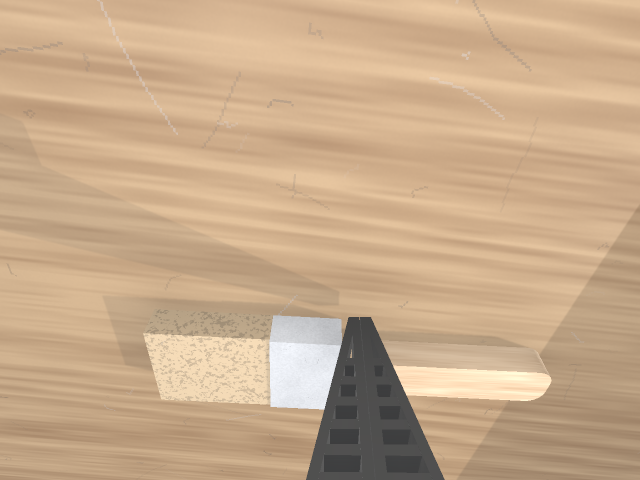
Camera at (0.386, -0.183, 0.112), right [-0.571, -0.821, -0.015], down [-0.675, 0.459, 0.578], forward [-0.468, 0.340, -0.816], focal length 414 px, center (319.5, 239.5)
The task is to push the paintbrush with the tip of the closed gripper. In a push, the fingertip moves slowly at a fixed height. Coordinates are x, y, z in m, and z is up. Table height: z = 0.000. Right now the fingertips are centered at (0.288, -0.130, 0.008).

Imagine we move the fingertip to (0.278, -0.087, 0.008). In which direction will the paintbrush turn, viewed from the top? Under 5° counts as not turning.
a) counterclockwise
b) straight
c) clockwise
a

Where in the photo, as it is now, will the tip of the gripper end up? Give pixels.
(279, 379)

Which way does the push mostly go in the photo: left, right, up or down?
left

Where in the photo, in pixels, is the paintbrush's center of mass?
(323, 364)

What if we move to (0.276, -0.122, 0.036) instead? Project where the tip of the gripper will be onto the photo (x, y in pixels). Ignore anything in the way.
(362, 419)
